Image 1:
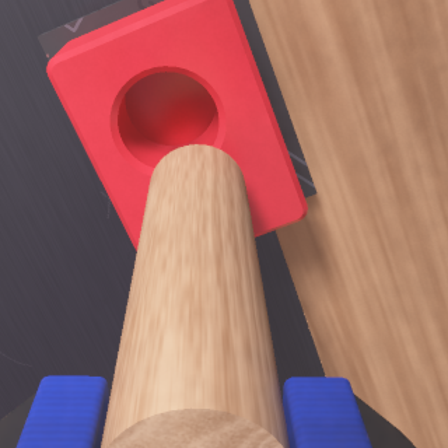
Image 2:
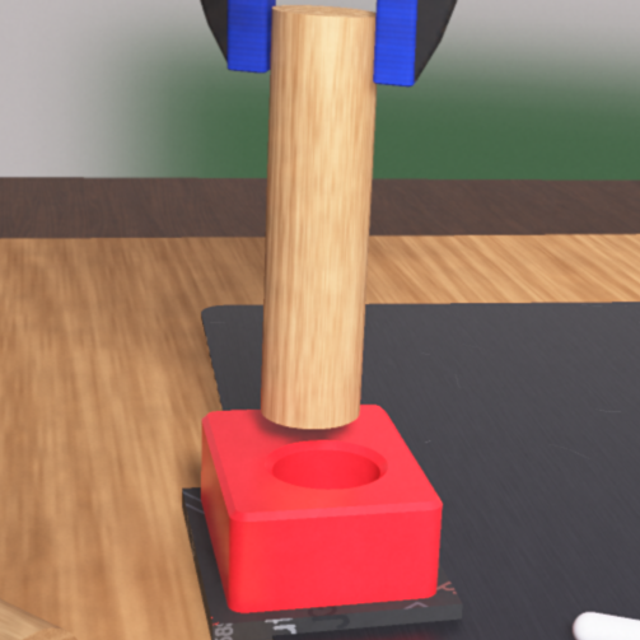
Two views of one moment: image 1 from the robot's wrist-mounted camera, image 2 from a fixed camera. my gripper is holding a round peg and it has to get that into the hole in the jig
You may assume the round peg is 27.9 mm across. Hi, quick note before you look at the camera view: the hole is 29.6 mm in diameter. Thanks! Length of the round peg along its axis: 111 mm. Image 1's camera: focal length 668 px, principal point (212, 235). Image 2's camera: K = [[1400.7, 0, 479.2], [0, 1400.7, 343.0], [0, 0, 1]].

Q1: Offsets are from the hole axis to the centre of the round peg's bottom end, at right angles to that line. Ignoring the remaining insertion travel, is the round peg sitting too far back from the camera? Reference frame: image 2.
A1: Yes.

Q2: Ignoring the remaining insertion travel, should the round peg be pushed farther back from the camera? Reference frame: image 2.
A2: No.

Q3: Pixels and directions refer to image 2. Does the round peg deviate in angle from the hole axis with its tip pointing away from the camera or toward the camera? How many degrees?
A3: 0°

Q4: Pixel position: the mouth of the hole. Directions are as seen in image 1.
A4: (168, 124)

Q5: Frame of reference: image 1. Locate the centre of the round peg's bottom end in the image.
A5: (197, 190)

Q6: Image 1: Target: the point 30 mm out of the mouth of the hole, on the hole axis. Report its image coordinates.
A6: (163, 159)

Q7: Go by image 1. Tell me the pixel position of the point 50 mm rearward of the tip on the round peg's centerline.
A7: (197, 275)

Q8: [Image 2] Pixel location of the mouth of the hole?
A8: (326, 464)

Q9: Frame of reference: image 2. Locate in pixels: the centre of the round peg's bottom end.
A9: (310, 410)

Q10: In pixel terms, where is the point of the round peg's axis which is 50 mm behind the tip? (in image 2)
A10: (317, 238)

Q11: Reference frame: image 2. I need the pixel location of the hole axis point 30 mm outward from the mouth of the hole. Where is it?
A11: (330, 360)

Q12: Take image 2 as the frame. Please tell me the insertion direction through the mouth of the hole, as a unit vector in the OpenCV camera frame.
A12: [-0.07, 0.95, 0.31]

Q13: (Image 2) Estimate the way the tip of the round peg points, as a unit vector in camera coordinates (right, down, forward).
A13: [-0.08, 0.95, 0.31]

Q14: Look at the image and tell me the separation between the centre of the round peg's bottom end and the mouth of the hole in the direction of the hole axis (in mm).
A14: 8.4 mm

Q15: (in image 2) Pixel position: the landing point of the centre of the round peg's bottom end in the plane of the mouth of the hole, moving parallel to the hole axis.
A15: (309, 437)

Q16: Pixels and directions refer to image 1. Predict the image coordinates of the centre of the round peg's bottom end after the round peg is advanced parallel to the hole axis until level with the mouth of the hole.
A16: (197, 180)

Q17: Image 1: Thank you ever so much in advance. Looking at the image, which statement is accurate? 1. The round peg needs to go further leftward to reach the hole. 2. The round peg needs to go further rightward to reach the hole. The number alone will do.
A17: 1

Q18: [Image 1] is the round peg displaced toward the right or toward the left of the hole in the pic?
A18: toward the right

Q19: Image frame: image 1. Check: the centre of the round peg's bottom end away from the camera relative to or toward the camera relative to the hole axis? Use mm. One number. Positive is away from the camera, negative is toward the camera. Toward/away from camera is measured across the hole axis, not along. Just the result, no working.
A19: +16.6

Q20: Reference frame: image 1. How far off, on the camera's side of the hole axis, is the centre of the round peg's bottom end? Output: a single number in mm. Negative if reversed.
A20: -16.6
